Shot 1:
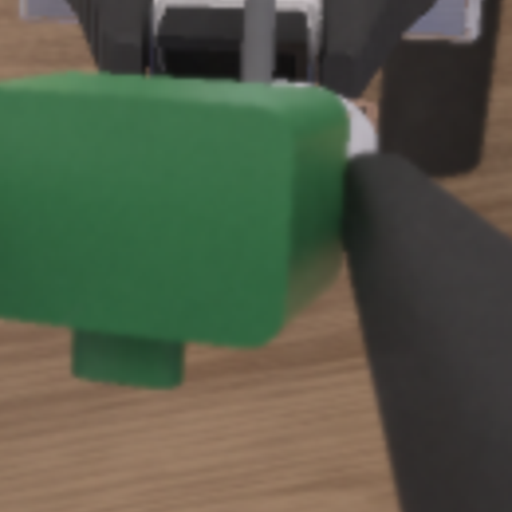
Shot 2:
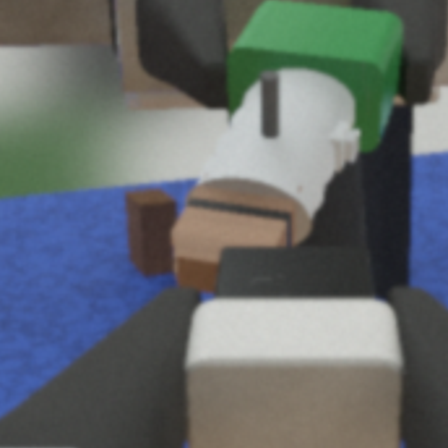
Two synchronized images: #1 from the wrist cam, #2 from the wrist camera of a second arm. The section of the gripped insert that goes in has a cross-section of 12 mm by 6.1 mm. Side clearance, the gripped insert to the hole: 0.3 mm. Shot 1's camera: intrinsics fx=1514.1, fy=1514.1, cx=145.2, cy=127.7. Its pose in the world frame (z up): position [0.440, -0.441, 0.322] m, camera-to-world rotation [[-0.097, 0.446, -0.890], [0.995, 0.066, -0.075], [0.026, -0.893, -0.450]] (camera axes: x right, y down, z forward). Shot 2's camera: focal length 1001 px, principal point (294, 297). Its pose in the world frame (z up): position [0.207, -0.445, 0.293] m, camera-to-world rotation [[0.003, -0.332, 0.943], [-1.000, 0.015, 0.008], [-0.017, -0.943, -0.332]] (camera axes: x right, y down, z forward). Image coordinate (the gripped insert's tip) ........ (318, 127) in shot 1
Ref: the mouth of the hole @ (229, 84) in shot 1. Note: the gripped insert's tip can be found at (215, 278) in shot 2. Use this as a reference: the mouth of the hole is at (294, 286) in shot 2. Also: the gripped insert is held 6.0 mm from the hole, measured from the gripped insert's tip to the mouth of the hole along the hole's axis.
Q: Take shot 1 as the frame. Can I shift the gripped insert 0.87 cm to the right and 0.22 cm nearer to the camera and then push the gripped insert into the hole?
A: No. That move goes the wrong way. Tilt the gripped insert's rear end 14 degrees to the right and 11 degrees further from the camera, pivoting on its leading end. Move the gripped insert 0.87 cm to the left and 0.22 cm nearer to the camera. Then push it straight in.
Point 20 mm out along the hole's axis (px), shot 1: (219, 147)
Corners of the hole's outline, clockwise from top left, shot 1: (165, 48), (295, 54), (292, 121), (163, 114)
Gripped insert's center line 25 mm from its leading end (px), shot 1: (248, 156)
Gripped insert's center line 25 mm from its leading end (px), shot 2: (274, 160)
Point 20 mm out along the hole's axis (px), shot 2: (294, 209)
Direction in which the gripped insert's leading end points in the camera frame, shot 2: [-0.24, 0.62, -0.74]
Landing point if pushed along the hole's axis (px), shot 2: (211, 305)
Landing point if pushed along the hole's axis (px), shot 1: (317, 110)
